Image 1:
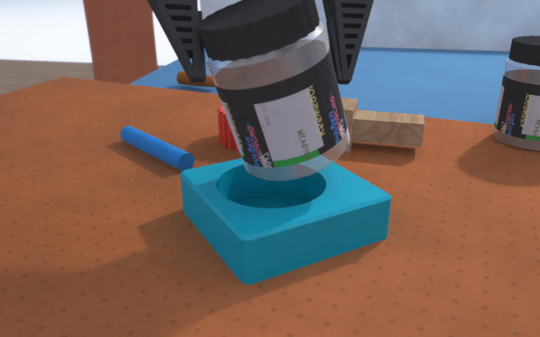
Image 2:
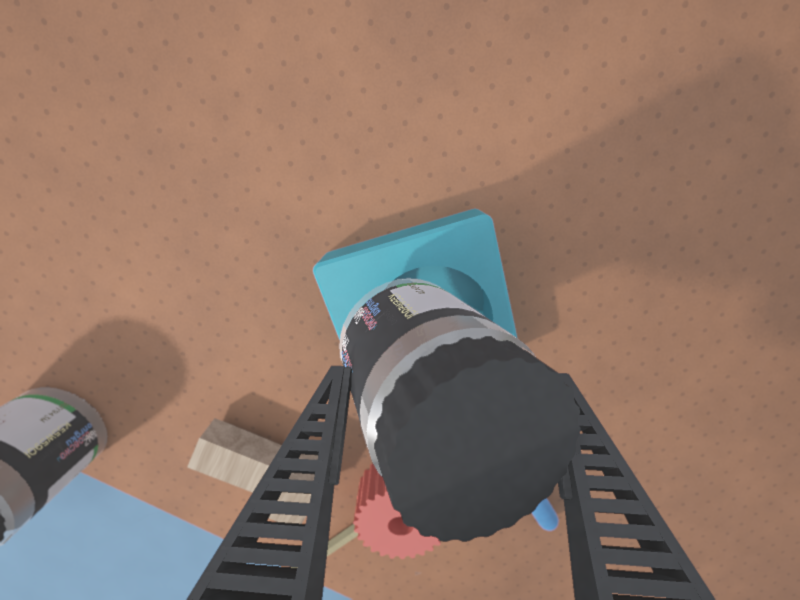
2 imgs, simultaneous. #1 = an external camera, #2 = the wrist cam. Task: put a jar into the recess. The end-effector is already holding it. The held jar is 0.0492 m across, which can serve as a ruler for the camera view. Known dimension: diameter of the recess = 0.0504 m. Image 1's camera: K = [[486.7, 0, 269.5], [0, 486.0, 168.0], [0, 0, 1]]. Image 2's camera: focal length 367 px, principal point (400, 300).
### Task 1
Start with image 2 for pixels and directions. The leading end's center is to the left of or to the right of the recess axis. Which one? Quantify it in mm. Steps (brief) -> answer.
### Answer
Leading end at (403, 339), recess at (432, 324)
Gap along the axis ≈ 13.5 mm
Pushed straight in, it lands at (403, 325)
Its miss has a component of 29.2 px left
Scale that way ≈ 2.39 px/mm
Offset = 29.2 / 2.39 = 12.2 mm
So: left, 12.2 mm
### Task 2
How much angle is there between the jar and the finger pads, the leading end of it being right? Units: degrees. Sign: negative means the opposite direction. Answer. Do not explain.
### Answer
-21
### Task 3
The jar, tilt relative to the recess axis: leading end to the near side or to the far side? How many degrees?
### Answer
far side, 2°
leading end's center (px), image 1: (297, 152)
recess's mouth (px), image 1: (271, 182)
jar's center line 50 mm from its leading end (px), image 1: (266, 48)
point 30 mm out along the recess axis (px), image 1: (271, 119)
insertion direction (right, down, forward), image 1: [0.01, 0.92, 0.40]
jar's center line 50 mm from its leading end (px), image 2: (458, 413)
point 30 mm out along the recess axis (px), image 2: (438, 359)
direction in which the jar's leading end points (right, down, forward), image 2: [-0.28, -0.28, 0.92]
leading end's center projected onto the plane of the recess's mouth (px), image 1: (296, 179)
